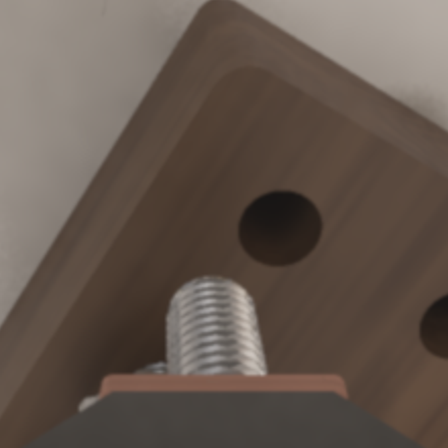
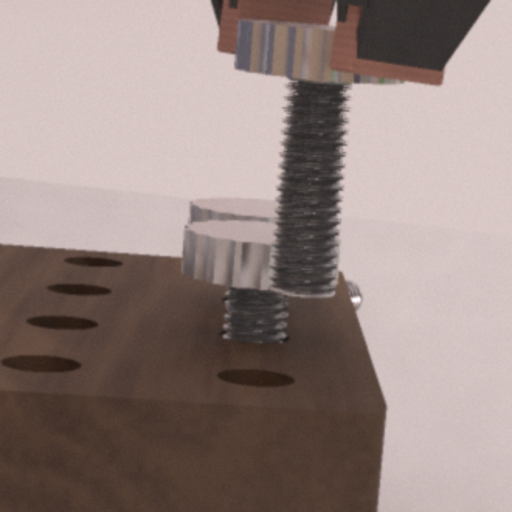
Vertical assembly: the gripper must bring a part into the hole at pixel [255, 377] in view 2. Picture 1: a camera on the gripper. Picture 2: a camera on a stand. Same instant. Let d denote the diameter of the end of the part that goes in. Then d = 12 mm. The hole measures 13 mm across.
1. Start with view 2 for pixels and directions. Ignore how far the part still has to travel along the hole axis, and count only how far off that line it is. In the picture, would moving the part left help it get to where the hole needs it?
Yes

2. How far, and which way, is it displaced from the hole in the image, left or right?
6.4 mm right

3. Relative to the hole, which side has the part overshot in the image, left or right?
Right

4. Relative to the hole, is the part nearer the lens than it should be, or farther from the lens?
Farther

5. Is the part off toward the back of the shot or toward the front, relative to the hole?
Toward the back

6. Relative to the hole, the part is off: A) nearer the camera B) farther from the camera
B
